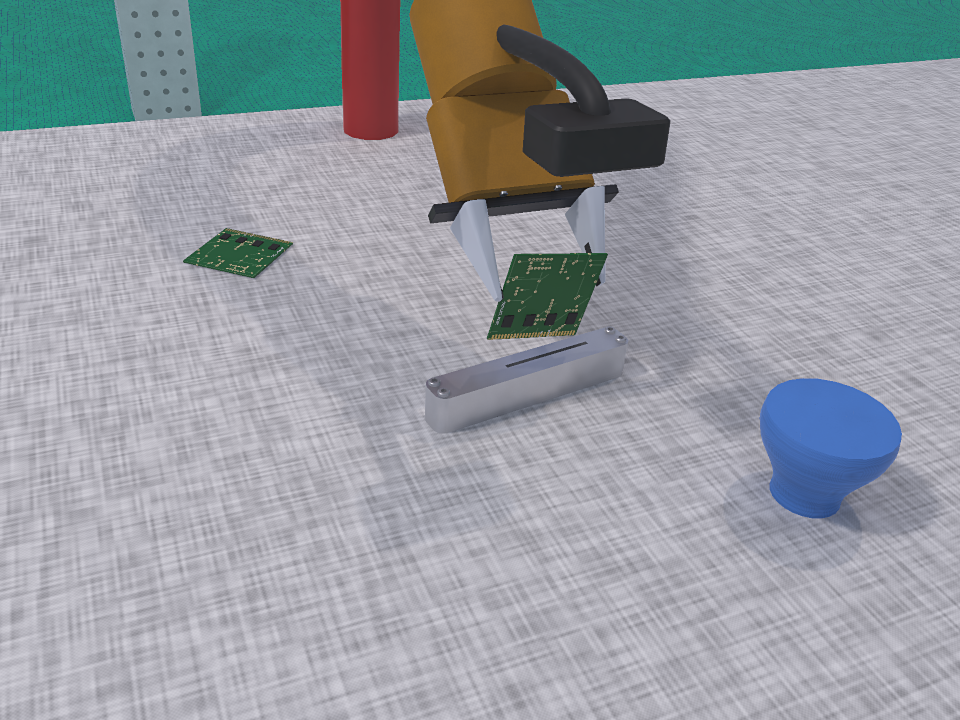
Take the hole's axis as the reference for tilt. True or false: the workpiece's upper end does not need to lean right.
true

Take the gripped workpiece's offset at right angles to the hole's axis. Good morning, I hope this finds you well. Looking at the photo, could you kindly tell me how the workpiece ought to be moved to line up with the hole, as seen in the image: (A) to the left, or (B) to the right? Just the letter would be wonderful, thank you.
B

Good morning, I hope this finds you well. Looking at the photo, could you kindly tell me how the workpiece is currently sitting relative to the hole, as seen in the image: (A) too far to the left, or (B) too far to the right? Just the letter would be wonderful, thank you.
A

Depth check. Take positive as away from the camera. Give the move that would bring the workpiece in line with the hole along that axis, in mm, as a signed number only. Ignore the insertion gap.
+9.9

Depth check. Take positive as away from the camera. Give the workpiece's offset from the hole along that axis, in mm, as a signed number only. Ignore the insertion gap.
-9.9

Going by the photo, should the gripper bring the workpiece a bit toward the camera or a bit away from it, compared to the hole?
A bit away from the camera, 9.9 mm.

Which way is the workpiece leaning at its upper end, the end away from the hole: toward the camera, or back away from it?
Toward the camera

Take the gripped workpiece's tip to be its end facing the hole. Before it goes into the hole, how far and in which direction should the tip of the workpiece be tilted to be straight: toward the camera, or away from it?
4.4° toward the camera

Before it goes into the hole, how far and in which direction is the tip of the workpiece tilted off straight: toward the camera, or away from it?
4.4° away from the camera

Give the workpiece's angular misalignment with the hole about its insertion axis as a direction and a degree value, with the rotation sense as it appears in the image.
clockwise 9.1 deg

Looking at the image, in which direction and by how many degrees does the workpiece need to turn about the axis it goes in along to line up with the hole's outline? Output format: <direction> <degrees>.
counterclockwise 9.1
